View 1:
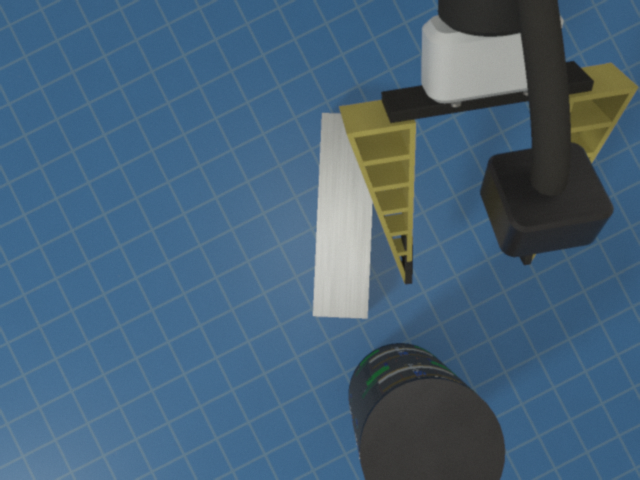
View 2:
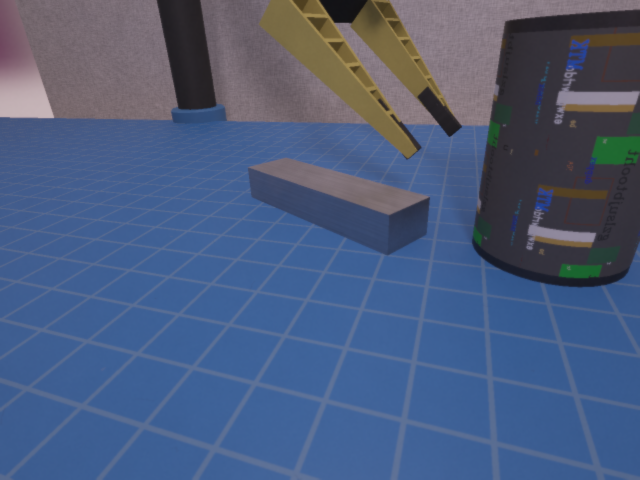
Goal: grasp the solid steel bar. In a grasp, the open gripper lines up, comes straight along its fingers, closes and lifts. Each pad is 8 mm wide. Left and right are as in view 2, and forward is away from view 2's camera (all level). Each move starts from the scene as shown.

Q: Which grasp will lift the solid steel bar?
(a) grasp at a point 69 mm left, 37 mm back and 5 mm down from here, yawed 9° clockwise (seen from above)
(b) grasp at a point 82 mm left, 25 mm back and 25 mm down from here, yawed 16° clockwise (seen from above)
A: (b)

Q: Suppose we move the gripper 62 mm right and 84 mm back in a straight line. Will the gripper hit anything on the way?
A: Yes

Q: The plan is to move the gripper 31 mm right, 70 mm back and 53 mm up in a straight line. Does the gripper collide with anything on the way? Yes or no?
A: Yes

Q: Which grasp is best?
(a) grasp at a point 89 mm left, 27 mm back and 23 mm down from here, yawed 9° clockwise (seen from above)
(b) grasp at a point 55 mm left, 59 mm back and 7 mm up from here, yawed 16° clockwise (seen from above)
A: (a)

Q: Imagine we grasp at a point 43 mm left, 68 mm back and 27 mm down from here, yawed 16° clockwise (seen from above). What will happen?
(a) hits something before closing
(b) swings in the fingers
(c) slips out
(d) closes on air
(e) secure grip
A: b

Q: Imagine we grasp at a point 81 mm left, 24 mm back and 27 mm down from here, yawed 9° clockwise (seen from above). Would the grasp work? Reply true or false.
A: true

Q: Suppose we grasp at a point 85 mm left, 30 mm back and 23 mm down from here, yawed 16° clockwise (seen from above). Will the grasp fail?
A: No

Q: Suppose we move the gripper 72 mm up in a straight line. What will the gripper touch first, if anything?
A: Nothing

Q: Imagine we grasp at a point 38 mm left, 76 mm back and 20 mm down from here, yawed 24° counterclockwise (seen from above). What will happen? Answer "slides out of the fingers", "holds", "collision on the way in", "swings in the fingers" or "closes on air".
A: slides out of the fingers

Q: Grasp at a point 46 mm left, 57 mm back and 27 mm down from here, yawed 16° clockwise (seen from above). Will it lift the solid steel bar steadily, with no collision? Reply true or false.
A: false

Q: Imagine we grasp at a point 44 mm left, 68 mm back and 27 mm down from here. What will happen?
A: It swings in the fingers, since they grip too far from its center of mass.

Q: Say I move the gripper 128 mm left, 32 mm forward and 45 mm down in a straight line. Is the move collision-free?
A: No.
